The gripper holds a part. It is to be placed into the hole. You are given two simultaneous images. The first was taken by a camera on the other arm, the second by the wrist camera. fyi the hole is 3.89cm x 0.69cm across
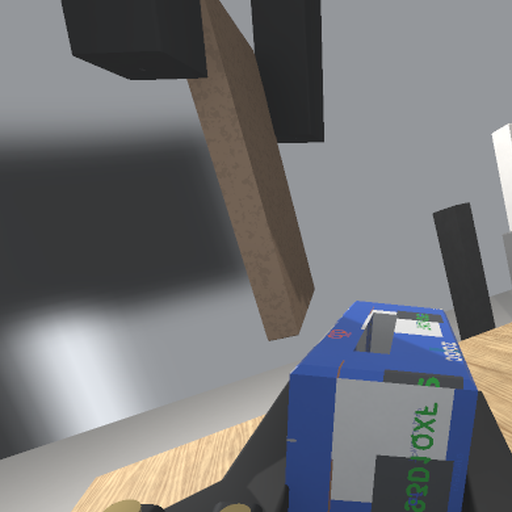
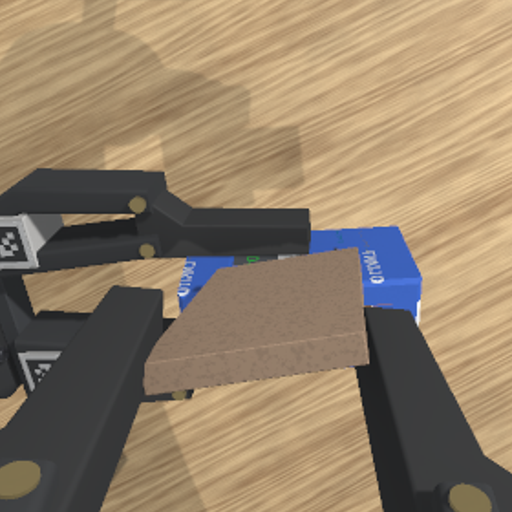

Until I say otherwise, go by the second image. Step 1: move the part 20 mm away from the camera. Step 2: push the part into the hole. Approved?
Not yet. Tilt the part's tail end 7° right and 15° away from the camera, pivoting on its leading end. Twist it 9° clockwise, as seen from its tail end. Then make that move, and push it straight in.

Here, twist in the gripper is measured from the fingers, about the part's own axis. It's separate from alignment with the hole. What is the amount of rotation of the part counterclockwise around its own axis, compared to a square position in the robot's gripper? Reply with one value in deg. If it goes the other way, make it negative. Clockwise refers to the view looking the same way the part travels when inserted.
+16
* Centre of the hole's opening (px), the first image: (380, 329)
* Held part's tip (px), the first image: (296, 310)
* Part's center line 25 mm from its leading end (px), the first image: (265, 200)
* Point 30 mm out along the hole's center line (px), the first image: (391, 198)
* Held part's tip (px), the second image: (289, 267)
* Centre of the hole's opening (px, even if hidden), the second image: (291, 323)
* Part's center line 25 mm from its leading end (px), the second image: (277, 298)
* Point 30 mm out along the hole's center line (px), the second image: (296, 400)
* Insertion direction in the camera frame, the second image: [-0.08, -0.42, 0.91]
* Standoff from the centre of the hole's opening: 2 mm
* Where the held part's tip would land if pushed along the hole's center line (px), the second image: (288, 263)
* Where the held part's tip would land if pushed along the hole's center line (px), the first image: (295, 320)
